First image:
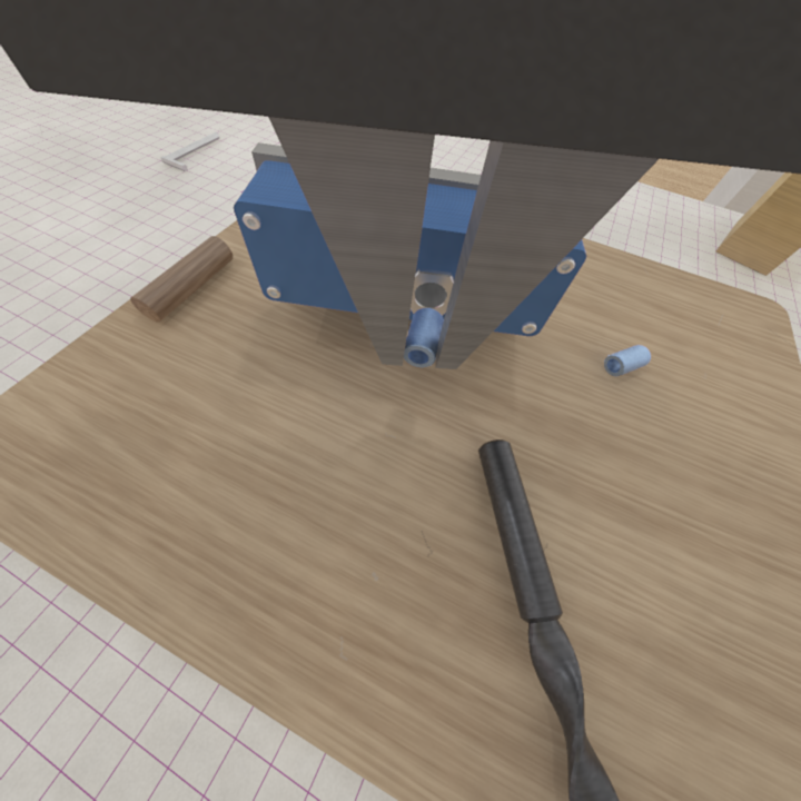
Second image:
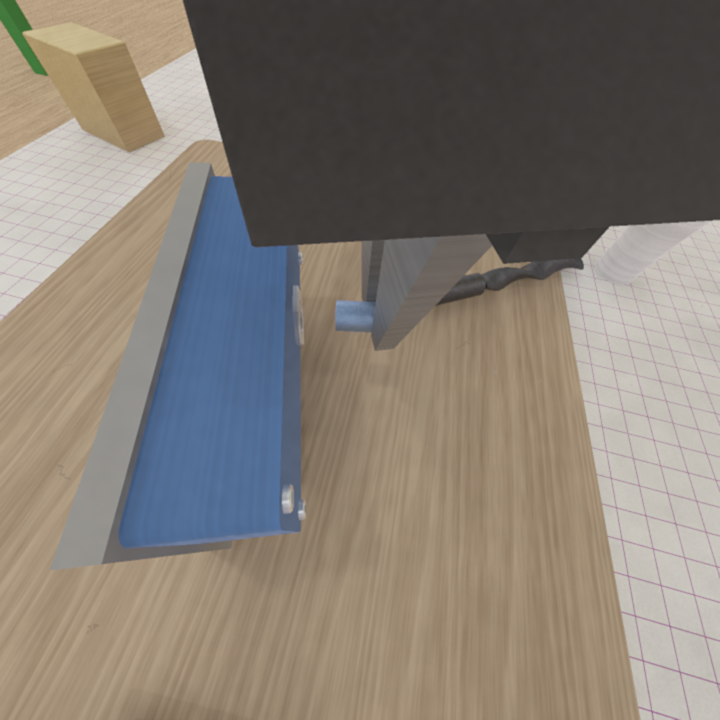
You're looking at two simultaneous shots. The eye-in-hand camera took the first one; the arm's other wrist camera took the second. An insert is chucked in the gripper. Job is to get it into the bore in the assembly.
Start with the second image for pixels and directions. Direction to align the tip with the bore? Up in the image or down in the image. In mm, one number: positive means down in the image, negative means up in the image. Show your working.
Tip at (336, 315), bore at (301, 317)
Gap along the axis ≈ 12.3 mm
Pushed straight in, it lands at (301, 316)
Its miss has a component of 0.1 px up in the image
Scale that way ≈ 2.85 px/mm
Offset = 0.1 / 2.85 = 0.0 mm
Answer: 0.0
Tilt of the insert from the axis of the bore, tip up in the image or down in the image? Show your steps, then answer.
Tip at (336, 315)
10 mm back along its center line: (363, 317)
If it were straight, that would be at (363, 314)
The difference has a component of 2.4 px down in the image
At about 2.79 px/mm, that's 2.4 / 2.79 = 0.9 mm
Its back end leans asin(0.9 / 10) = 5° that way, so its tip points up in the image
Answer: up
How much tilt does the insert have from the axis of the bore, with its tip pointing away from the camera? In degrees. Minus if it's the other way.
+5
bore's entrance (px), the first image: (430, 296)
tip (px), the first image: (428, 320)
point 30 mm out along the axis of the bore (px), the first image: (424, 360)
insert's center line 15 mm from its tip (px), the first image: (419, 352)
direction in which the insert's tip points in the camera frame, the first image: [0.23, -0.82, 0.52]
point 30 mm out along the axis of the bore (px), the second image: (384, 313)
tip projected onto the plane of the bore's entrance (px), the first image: (430, 296)
